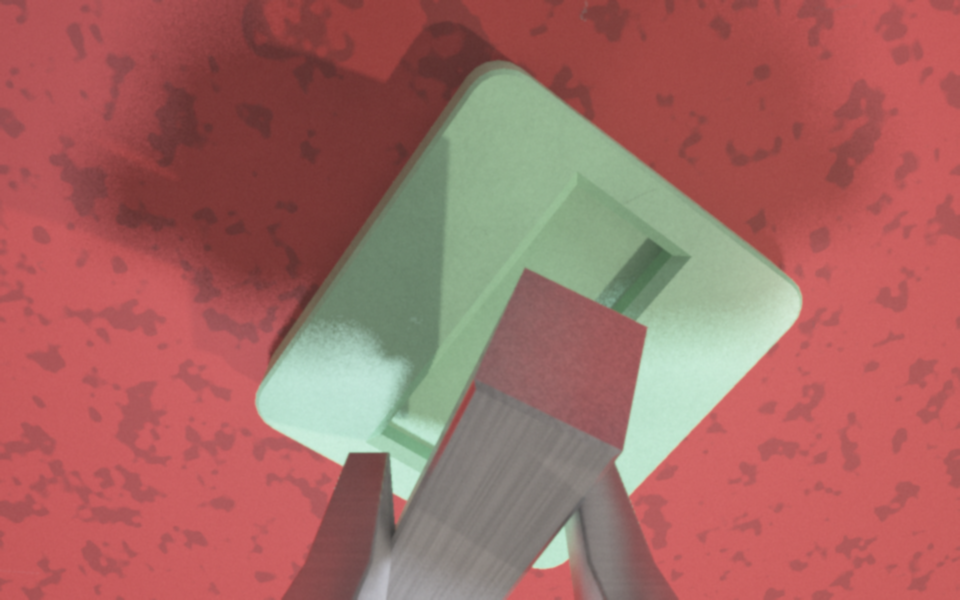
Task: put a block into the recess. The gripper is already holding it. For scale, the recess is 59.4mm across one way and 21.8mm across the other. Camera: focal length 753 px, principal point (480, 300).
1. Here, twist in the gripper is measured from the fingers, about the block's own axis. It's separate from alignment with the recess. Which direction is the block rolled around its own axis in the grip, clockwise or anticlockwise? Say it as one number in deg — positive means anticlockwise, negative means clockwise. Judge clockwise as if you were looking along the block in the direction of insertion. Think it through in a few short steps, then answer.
Across its leading end, its midline runs from (464, 397) to (559, 444)
Square in the fingers, that would run from (461, 410) to (563, 432)
So it's rolled about 20° clockwise
Answer: -20
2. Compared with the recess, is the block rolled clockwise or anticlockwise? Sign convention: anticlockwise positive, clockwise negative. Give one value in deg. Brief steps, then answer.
Across its leading end, its midline runs from (464, 397) to (559, 444)
Matched to the recess, that would run from (469, 390) to (552, 451)
So it's rolled about 15° anticlockwise
Answer: 15
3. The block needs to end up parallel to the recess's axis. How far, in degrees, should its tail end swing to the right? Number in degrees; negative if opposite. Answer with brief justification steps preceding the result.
Leading end at (511, 420)
20 mm back along its center line: (472, 524)
If it were straight, that would be at (526, 505)
The difference has a component of 57.4 px to the left
At about 7.65 px/mm, that's 57.4 / 7.65 = 7.5 mm
Its tail end leans asin(7.5 / 20) = 22° that way, so its leading end points to the right
Answer: 22
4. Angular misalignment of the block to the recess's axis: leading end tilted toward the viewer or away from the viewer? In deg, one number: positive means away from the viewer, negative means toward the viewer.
-9
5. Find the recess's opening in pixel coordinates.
(521, 353)
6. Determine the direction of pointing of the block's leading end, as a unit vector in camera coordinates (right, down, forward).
[0.29, -0.57, 0.77]
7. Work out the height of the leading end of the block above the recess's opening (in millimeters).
22.1
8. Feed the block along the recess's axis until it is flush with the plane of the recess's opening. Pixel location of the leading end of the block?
(500, 353)
